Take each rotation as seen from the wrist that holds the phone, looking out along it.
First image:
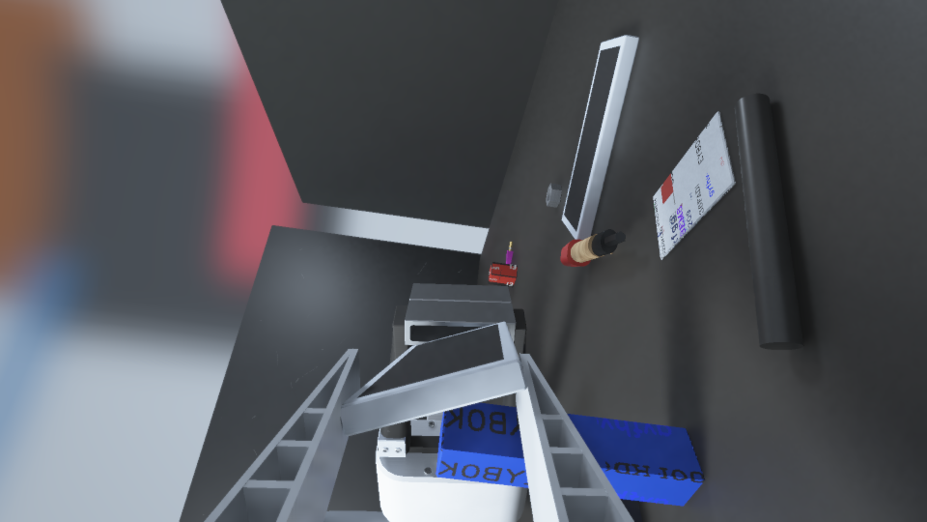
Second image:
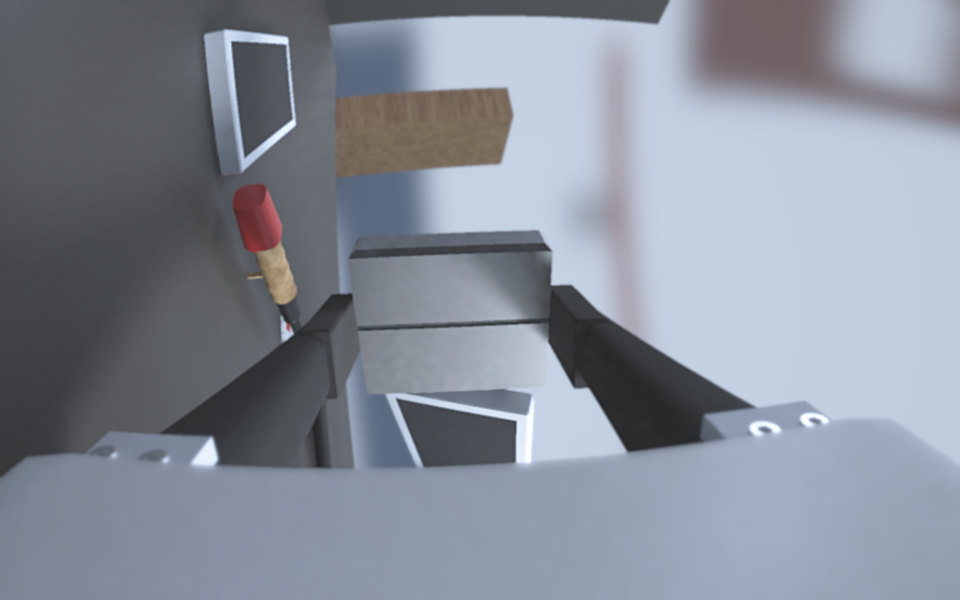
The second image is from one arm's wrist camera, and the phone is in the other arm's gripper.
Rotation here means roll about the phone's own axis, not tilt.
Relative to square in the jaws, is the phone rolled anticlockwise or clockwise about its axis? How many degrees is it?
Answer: anticlockwise, 17°
